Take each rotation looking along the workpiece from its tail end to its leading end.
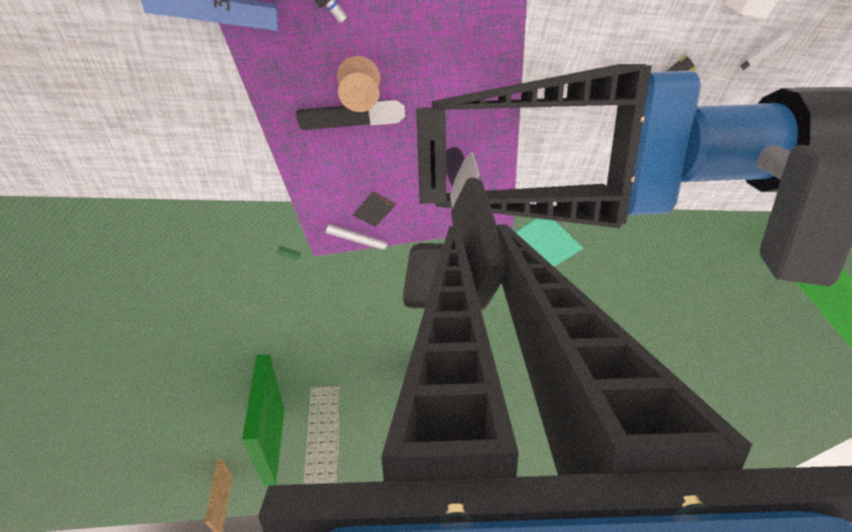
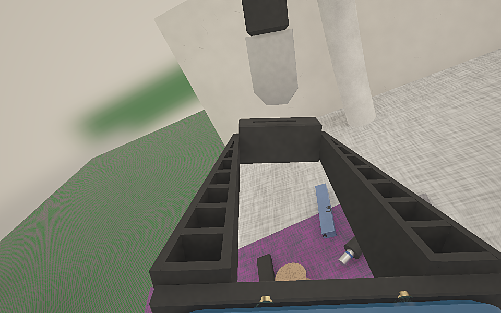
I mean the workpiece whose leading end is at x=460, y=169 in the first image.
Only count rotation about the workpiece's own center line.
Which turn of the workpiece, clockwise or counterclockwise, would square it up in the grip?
counterclockwise

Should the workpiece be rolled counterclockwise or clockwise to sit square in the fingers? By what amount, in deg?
counterclockwise, 24.2 degrees
